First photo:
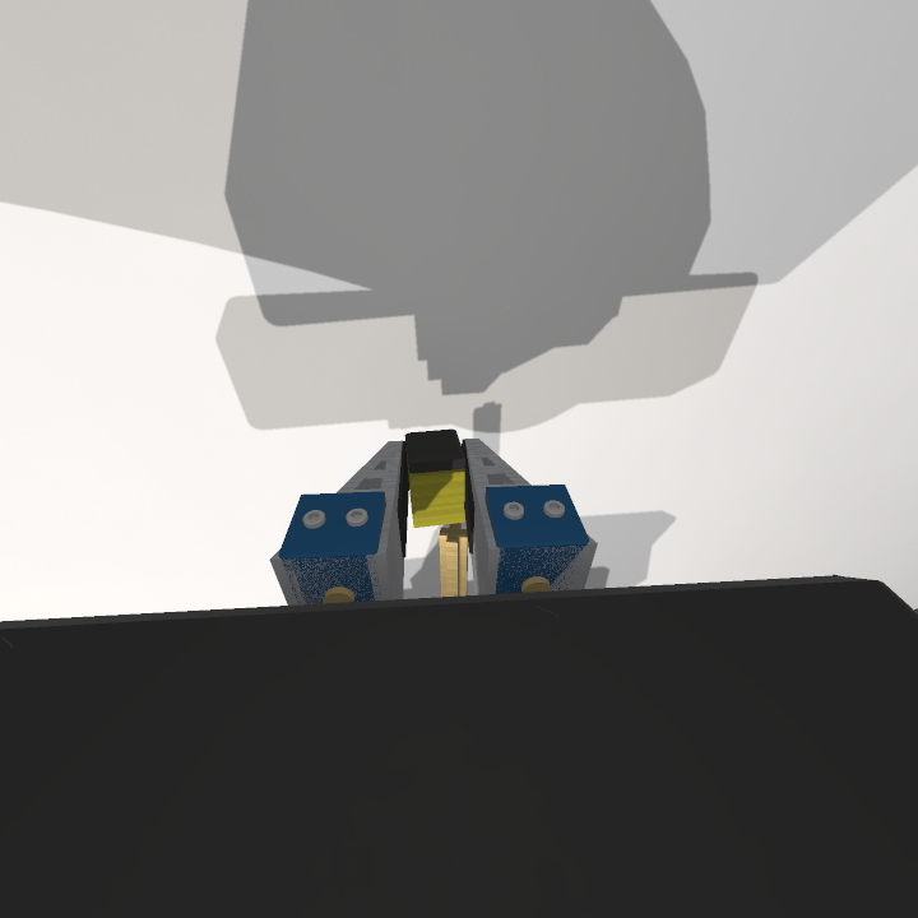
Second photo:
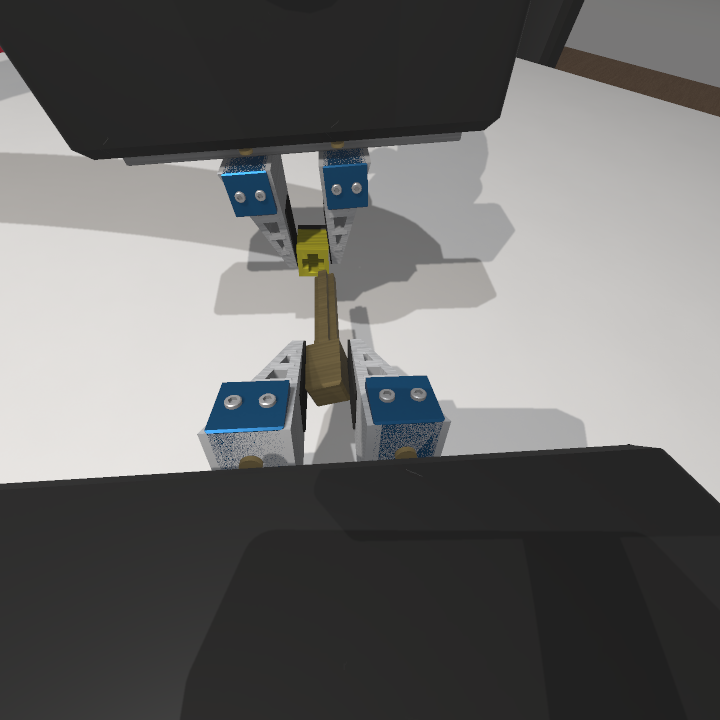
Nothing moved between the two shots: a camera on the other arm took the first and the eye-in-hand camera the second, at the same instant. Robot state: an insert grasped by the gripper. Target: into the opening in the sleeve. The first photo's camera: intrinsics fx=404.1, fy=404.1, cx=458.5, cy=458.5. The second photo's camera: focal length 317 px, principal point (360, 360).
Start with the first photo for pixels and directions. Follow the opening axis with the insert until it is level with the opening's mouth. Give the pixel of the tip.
(453, 506)

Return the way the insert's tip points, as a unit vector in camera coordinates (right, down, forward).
[0.00, -0.83, -0.56]

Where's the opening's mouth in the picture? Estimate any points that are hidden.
(436, 508)

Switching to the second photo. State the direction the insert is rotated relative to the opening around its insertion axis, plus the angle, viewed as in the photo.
counterclockwise, 17°

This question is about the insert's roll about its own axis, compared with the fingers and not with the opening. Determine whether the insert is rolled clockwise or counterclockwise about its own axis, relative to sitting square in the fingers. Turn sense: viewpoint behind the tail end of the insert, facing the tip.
Counterclockwise

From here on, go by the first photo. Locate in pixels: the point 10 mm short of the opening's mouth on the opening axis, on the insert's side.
(437, 531)

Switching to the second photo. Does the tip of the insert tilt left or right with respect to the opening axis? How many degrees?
0 deg

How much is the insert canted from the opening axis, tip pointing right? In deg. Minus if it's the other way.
0

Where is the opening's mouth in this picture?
(313, 263)

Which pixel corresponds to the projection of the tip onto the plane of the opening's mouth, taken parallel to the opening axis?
(324, 264)

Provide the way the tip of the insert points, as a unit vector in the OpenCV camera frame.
[-0.09, -0.78, 0.62]

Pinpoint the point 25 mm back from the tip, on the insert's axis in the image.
(326, 313)

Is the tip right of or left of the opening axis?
Right

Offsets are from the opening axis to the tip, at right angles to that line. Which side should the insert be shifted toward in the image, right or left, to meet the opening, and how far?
Left, 6 mm

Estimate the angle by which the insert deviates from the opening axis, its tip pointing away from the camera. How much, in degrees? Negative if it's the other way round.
0

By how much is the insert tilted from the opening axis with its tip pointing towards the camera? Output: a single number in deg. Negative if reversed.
0

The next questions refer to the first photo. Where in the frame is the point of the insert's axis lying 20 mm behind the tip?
(454, 571)

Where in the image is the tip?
(453, 531)

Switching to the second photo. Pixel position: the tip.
(325, 277)

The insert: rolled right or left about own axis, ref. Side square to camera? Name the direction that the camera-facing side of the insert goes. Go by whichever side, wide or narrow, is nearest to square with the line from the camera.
Left

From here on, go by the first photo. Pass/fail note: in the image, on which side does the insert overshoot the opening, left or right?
Right

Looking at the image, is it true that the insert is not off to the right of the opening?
No
